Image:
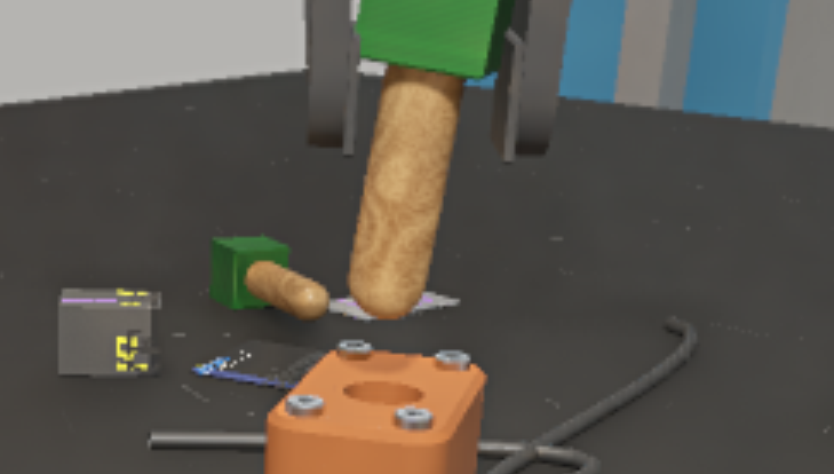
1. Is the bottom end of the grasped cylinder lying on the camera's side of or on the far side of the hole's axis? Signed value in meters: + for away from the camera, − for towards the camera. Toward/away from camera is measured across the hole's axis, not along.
-0.001
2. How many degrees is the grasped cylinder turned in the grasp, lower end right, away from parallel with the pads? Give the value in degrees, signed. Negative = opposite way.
-6
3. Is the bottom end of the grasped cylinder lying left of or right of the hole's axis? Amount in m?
Left, 0.001 m
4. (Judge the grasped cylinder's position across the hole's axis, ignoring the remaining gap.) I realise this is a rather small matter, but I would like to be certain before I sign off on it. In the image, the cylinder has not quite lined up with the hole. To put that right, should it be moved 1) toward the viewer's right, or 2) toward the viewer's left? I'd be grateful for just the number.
1
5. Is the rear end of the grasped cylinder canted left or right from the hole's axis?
Right
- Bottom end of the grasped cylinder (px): (380, 317)
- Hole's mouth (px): (383, 392)
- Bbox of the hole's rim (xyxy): [343, 381, 424, 404]
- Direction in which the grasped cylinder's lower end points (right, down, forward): [-0.14, 0.90, 0.42]
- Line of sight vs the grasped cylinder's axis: 77°
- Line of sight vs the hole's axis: 74°
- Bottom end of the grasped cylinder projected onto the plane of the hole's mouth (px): (374, 394)
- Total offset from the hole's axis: 0.002 m
